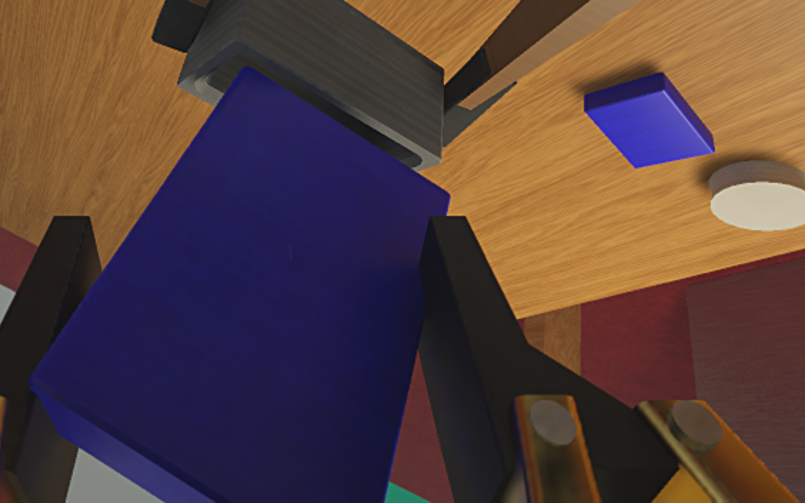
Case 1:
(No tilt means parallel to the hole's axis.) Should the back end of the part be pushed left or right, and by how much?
Right, 12°
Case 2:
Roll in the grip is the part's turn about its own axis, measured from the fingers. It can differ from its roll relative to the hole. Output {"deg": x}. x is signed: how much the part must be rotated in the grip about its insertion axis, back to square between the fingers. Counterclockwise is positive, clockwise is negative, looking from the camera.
{"deg": 24}
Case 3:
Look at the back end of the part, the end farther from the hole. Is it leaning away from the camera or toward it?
Toward it
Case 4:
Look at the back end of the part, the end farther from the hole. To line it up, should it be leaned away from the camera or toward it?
Away
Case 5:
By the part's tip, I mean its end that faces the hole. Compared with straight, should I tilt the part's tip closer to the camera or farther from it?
Closer to the camera.
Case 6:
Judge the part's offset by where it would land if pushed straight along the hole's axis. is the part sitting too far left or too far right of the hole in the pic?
too far right
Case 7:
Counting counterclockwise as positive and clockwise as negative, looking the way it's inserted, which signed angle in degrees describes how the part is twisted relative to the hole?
16°
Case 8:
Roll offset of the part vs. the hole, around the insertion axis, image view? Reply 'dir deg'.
ccw 16
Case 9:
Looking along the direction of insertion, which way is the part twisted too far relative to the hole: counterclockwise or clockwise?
counterclockwise
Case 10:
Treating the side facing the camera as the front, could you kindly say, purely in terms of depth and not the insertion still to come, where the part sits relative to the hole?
In front of it
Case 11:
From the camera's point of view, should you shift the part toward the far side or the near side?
The far side
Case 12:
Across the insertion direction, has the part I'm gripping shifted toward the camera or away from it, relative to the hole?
It has shifted toward the camera.
